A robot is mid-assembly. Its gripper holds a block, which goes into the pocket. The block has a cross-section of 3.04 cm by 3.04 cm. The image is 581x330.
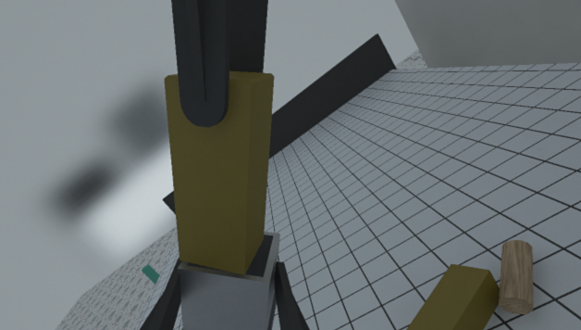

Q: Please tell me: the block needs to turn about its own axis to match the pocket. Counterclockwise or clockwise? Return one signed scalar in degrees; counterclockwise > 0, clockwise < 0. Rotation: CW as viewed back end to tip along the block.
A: 6.4
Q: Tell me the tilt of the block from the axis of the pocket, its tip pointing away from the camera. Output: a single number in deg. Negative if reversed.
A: 0.0
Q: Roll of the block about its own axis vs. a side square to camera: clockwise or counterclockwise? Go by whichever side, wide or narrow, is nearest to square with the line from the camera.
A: clockwise
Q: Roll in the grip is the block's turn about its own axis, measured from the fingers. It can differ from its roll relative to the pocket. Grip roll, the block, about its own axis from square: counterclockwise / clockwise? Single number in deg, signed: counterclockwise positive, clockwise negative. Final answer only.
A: 2.6
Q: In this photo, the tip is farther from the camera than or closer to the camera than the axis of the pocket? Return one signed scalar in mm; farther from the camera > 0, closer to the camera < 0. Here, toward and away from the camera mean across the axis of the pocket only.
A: -1.2
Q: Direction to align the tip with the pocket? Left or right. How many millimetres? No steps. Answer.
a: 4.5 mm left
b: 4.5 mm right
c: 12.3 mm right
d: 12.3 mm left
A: b
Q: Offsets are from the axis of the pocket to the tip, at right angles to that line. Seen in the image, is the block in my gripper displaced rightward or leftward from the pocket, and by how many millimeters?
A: Leftward, 4.5 mm
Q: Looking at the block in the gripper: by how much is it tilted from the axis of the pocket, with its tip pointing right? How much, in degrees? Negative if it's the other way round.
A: 0.0
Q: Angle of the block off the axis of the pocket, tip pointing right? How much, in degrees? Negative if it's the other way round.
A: 0.0
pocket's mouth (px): (233, 249)
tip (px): (224, 250)
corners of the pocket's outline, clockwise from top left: (209, 227), (273, 235), (263, 277), (186, 265)
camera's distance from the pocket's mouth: 15.5 cm
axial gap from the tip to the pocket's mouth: 0.2 mm
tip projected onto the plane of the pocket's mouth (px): (224, 250)
